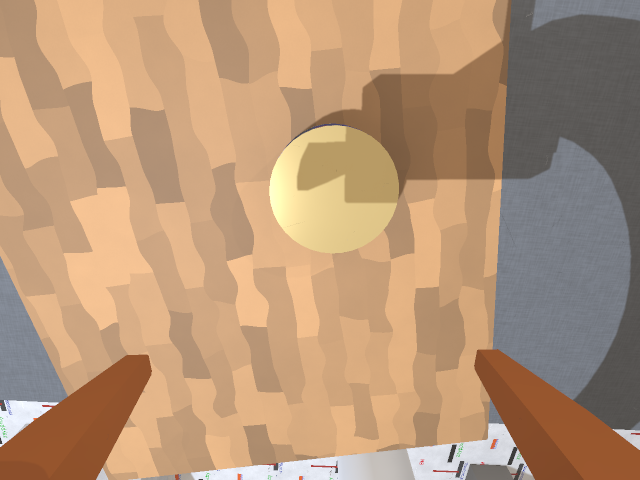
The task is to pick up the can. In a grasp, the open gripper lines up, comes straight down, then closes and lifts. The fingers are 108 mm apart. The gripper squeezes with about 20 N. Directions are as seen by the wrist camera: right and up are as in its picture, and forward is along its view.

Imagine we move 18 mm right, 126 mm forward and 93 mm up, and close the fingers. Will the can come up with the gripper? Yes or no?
Yes

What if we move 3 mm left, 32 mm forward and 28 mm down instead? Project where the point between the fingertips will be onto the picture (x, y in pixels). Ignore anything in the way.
(308, 399)

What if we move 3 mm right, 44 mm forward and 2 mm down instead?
(323, 331)
